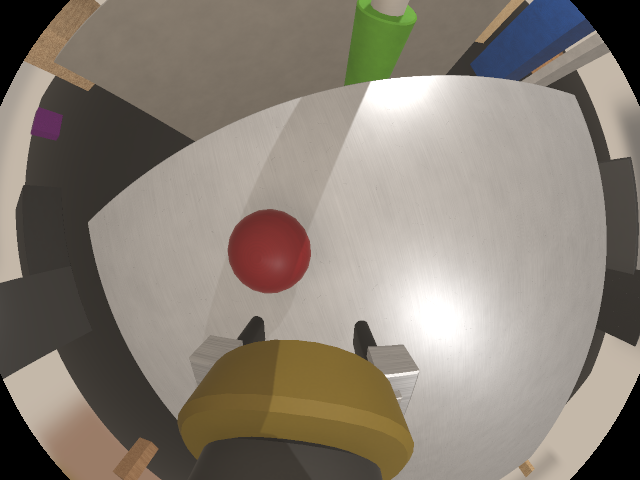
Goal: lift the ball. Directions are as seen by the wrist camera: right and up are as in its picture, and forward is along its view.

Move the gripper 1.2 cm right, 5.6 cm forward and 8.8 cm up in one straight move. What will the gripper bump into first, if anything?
The ball
